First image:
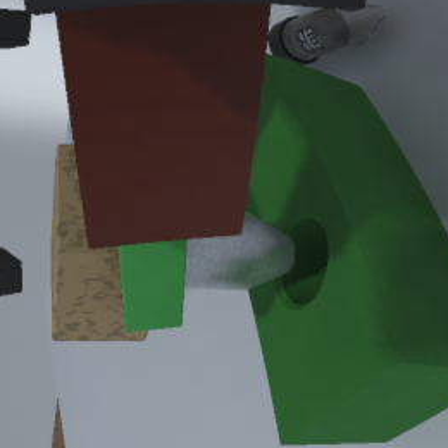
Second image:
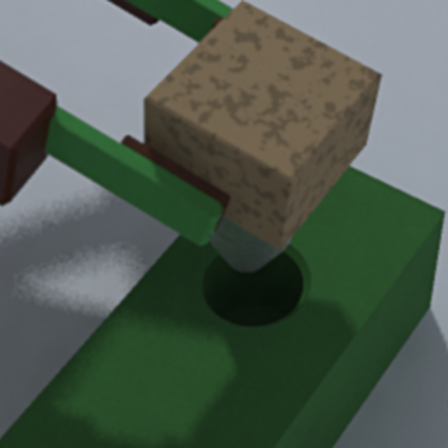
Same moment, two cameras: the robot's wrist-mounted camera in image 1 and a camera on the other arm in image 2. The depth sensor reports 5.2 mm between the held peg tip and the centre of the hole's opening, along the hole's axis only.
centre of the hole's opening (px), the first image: x=298, y=260
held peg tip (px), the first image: x=286, y=255
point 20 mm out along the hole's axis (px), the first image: x=221, y=247
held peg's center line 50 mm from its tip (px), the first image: x=58, y=243
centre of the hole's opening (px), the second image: x=252, y=280
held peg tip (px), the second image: x=245, y=254
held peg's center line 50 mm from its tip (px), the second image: x=265, y=88
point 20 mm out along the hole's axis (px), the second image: x=250, y=218
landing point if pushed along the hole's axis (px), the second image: x=246, y=270
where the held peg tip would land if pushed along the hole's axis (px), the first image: x=305, y=258
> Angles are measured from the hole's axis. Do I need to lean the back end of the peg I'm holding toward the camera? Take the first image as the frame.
Yes.
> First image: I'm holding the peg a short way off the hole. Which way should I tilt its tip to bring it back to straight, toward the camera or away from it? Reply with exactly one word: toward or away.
away
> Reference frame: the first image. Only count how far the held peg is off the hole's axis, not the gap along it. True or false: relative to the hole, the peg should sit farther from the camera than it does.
True
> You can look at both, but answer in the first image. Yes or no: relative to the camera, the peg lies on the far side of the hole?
No
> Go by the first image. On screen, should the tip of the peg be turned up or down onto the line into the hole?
down
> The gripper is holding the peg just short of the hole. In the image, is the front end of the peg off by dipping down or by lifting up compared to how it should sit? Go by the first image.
up
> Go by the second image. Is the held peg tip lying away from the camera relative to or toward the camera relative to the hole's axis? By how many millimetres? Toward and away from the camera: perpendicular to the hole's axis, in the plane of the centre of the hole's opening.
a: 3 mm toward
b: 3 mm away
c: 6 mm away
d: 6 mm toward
b
